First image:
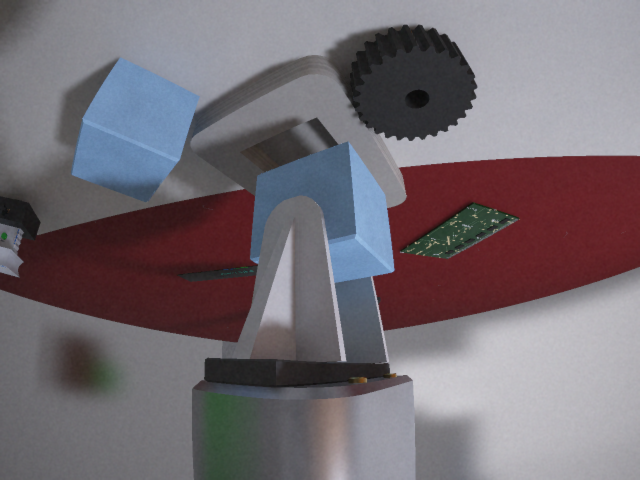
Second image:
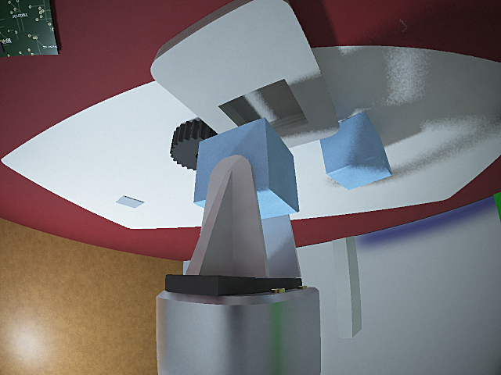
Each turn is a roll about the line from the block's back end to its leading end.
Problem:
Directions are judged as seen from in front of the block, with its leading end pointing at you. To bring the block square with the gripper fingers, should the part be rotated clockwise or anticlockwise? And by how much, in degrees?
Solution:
Anticlockwise, 2°
